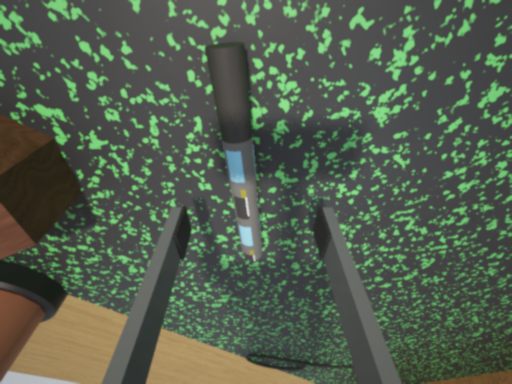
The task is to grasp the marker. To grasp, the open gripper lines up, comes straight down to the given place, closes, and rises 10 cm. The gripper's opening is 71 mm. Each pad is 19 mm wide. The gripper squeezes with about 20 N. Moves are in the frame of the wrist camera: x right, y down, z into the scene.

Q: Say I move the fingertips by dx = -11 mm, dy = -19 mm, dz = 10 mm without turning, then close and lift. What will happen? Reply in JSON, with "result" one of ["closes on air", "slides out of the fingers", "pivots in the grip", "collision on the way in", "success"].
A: {"result": "success"}

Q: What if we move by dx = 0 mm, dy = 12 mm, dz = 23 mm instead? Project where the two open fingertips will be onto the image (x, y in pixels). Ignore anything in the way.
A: [199, 233] and [306, 232]

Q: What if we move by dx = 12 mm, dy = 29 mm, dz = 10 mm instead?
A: [214, 264] and [330, 263]

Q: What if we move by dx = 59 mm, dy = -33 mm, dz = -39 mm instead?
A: [311, 145] and [490, 145]

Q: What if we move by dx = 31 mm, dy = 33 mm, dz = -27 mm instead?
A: [242, 299] and [400, 298]
